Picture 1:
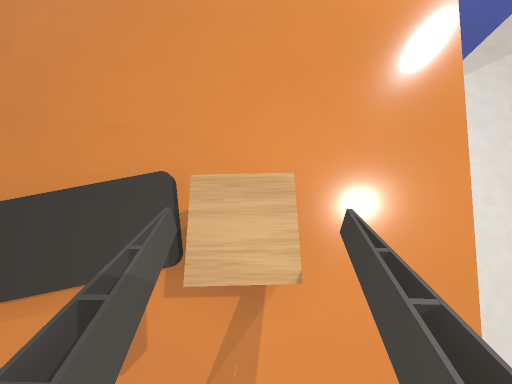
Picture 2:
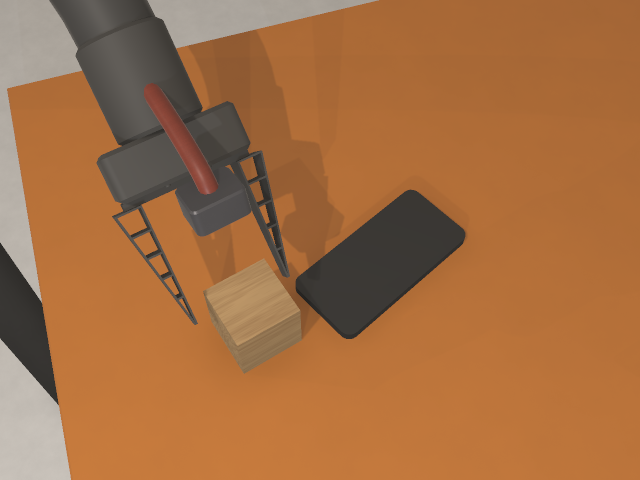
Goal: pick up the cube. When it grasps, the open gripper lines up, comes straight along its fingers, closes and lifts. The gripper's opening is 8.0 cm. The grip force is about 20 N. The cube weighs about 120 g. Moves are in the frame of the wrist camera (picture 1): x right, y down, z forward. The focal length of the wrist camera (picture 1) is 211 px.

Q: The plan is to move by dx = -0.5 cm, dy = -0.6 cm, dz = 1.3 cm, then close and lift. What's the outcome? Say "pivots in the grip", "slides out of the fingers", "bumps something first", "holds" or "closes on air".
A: holds

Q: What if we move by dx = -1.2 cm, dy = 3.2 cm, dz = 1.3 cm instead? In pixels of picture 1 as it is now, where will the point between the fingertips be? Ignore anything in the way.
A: (236, 276)

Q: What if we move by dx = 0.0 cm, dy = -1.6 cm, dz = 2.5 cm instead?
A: (257, 188)

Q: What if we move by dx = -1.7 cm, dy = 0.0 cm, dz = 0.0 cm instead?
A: (222, 220)

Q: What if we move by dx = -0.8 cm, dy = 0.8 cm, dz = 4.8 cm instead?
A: (246, 223)

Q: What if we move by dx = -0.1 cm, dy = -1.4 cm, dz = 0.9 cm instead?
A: (255, 191)

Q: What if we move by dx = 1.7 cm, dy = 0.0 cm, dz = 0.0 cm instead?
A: (293, 220)

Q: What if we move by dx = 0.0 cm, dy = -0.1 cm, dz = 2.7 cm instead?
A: (257, 213)
